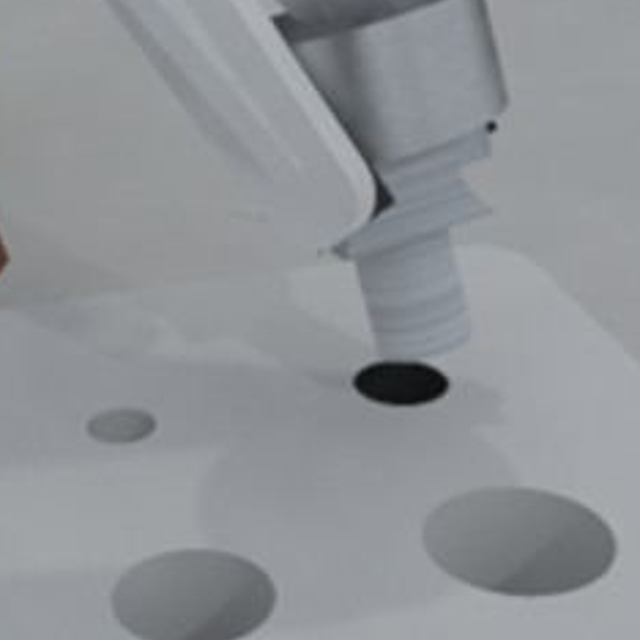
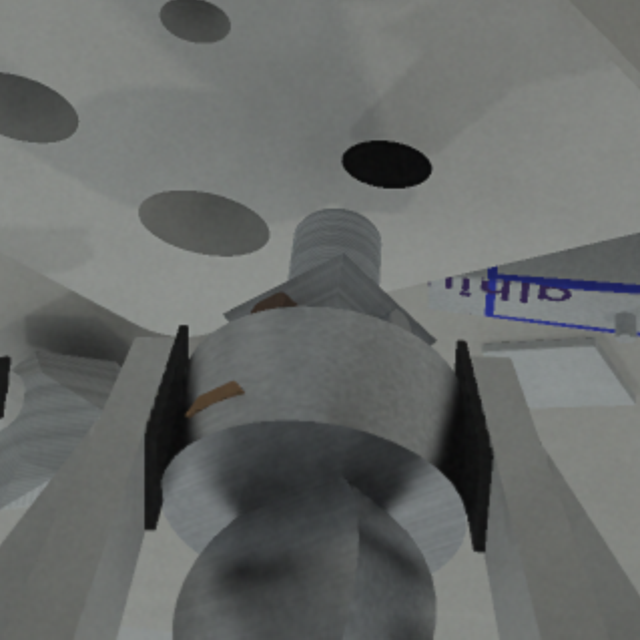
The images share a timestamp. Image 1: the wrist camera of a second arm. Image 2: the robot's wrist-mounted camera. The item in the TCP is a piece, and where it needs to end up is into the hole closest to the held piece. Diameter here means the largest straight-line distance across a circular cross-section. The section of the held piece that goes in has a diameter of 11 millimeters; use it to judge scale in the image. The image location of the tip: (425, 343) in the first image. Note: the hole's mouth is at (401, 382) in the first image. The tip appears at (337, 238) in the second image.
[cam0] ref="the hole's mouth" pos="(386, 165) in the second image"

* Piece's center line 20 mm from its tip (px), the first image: (382, 174)
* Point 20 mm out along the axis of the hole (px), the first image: (404, 226)
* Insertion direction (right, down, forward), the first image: [0.03, 0.92, 0.40]
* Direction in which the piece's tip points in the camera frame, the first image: [0.27, 0.94, 0.22]
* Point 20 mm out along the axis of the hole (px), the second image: (369, 311)
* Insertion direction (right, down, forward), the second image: [0.16, -0.81, 0.56]
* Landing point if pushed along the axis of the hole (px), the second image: (346, 179)
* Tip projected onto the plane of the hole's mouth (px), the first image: (424, 410)
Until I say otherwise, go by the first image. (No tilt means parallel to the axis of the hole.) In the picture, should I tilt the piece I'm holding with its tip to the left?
Yes
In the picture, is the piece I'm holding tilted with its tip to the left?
No
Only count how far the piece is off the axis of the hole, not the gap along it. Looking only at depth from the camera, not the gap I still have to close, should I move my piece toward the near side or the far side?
Toward the far side.
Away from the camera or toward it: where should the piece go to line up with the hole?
Away from it
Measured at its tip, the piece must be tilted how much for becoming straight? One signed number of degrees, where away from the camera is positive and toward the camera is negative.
+9°
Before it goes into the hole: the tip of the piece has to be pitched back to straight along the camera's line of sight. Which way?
Away from the lens
